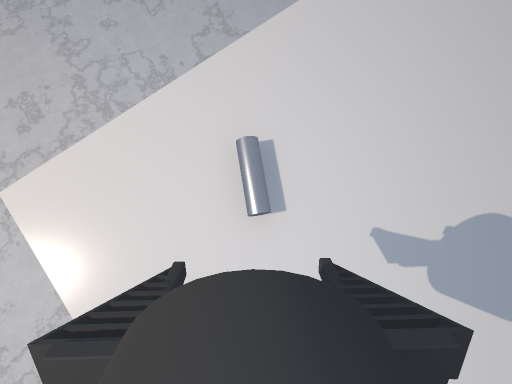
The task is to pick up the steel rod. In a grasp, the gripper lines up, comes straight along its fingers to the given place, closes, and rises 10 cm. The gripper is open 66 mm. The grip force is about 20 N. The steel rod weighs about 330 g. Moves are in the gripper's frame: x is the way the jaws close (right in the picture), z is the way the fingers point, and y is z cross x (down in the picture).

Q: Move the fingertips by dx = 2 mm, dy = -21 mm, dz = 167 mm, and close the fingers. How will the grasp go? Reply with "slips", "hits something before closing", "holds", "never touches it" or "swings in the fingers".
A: slips

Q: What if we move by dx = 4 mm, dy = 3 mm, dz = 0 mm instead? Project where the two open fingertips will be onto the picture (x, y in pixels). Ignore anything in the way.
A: (194, 272) and (325, 268)

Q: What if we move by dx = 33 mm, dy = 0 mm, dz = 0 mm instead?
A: (252, 266) and (383, 263)

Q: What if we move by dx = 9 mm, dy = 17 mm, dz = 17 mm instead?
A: (210, 274) and (323, 271)

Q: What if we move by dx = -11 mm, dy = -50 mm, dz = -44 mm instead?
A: (88, 210) and (329, 205)

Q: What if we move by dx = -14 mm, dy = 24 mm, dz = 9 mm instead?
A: (168, 295) and (286, 292)

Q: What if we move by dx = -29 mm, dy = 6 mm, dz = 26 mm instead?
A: (148, 252) and (259, 249)

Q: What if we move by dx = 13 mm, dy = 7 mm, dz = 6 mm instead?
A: (214, 271) and (338, 268)

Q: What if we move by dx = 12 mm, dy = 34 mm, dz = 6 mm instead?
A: (215, 312) and (332, 308)
